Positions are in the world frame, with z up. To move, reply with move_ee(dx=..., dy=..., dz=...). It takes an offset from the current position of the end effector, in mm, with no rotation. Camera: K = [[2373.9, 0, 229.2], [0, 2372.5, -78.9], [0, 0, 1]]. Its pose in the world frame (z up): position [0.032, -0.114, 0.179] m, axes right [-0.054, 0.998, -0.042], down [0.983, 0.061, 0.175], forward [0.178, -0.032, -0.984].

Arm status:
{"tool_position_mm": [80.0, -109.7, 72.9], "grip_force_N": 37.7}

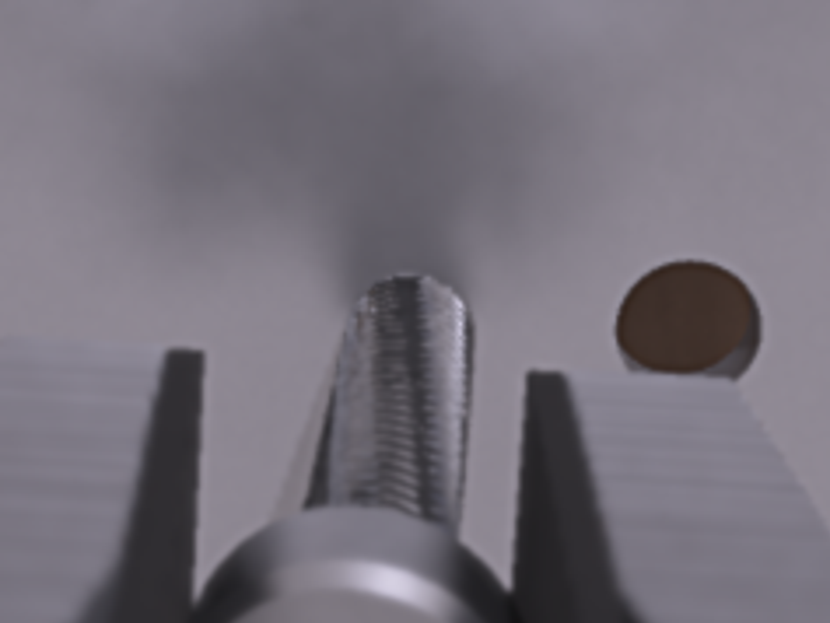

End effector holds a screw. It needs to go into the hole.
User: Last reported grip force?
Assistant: 37.7 N
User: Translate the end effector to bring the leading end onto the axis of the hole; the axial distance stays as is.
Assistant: move_ee(dx=-0.6, dy=17.0, dz=0.0)
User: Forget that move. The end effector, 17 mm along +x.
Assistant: move_ee(dx=17.0, dy=0.0, dz=0.0)
